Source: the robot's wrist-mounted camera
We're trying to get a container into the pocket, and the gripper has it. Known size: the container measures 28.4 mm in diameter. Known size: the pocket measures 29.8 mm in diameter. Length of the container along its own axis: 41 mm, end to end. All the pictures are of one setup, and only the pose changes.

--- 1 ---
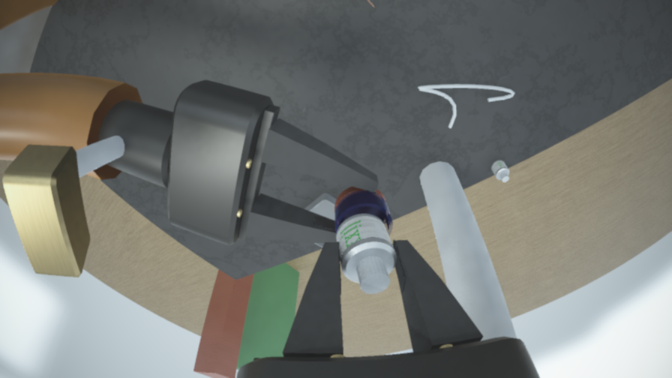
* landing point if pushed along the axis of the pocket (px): (359, 228)
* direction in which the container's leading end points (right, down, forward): [-0.10, -0.46, 0.88]

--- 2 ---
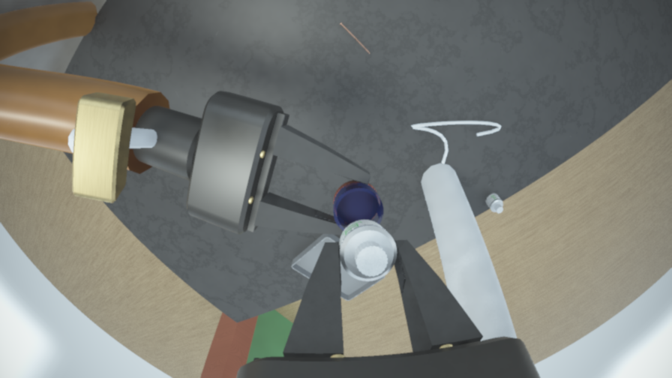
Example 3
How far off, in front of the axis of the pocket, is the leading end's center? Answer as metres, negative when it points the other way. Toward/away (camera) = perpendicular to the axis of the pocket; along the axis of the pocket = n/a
-0.008
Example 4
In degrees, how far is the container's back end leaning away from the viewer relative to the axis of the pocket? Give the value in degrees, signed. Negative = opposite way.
-14.5
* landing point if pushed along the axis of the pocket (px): (359, 223)
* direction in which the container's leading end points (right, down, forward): [0.00, -0.01, 1.00]

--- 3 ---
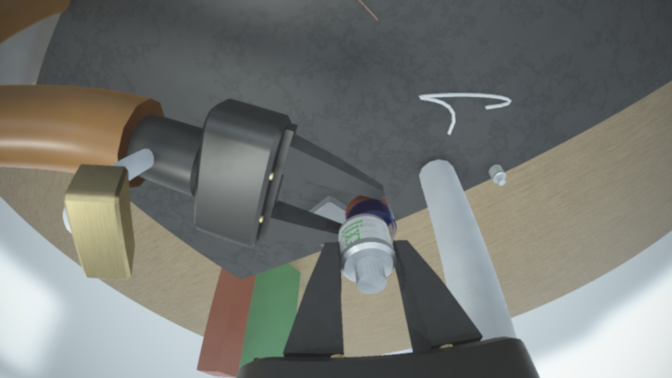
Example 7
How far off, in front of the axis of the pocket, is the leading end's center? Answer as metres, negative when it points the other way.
0.018
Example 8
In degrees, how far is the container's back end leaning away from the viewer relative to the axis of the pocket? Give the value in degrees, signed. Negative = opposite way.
0.0
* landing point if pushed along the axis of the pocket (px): (359, 211)
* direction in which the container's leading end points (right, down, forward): [-0.02, -0.47, 0.88]

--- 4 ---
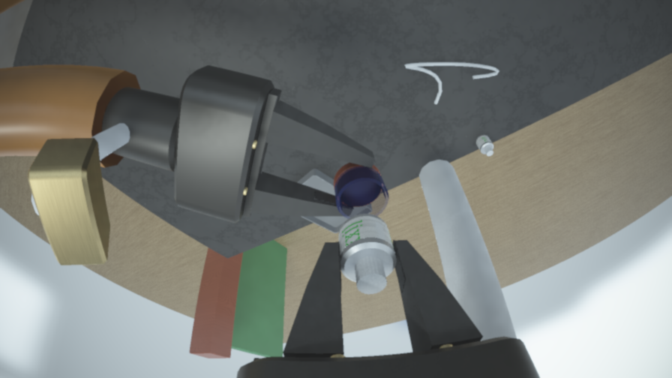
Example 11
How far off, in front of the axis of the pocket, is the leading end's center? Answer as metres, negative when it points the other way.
-0.003
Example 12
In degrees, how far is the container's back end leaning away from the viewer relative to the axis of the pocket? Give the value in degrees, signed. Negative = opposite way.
-5.7
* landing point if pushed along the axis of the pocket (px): (356, 206)
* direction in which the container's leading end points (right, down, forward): [-0.02, -0.47, 0.88]

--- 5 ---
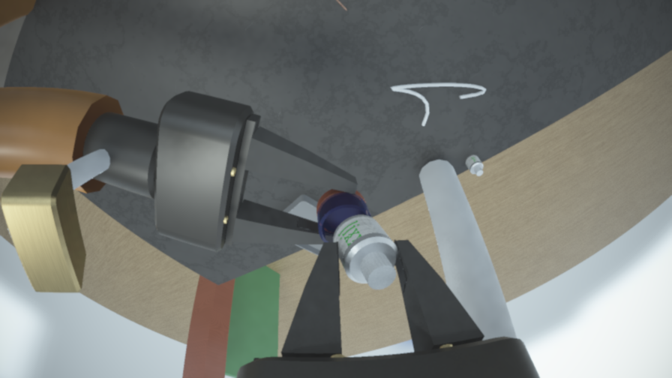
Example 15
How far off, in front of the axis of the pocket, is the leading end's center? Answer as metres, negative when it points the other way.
0.002
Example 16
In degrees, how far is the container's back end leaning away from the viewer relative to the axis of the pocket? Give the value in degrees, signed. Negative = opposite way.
-5.6
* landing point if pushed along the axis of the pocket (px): (352, 223)
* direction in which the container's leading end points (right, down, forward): [-0.23, -0.34, 0.91]

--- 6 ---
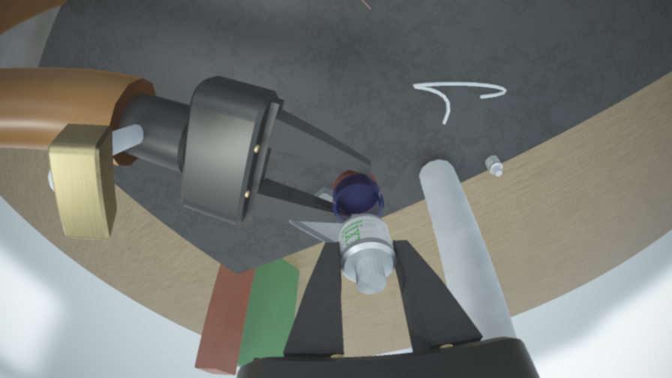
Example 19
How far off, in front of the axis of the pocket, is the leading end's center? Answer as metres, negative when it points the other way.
0.000
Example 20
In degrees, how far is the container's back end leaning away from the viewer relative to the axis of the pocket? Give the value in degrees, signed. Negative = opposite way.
0.0
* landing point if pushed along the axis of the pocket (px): (358, 206)
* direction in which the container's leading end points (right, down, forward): [-0.02, -0.47, 0.88]

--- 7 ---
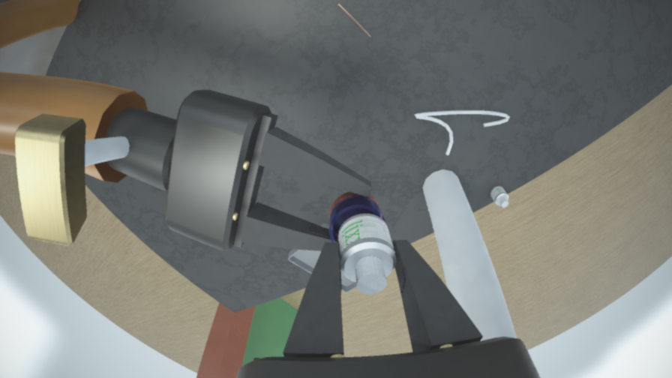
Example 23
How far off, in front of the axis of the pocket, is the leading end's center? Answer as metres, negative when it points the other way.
0.001
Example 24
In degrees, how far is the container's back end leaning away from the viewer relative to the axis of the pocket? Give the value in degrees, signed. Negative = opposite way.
8.3
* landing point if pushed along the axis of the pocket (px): (362, 229)
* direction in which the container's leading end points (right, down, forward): [-0.02, -0.47, 0.88]

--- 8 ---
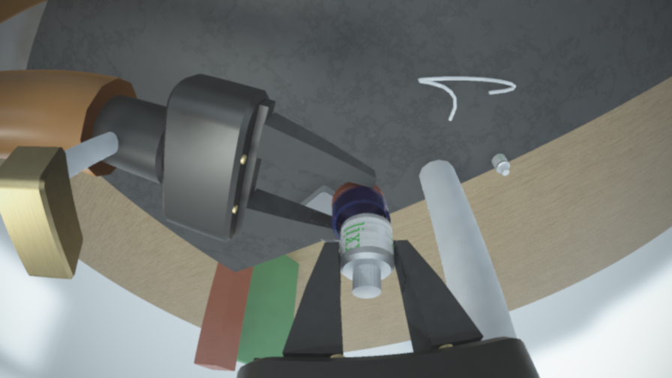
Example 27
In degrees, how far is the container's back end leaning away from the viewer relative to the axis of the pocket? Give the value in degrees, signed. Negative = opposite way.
12.1
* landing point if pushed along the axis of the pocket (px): (365, 224)
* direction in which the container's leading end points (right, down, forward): [0.06, -0.68, 0.73]
